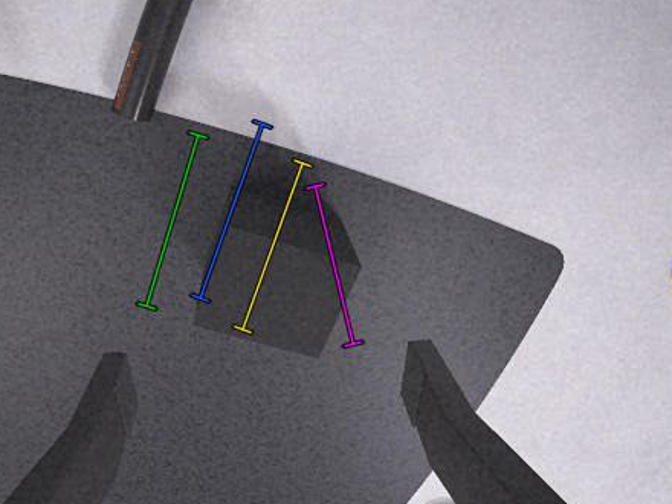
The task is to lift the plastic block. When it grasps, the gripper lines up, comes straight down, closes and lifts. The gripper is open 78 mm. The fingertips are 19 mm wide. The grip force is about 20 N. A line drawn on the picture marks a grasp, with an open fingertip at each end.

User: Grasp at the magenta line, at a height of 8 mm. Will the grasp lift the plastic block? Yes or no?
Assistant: No
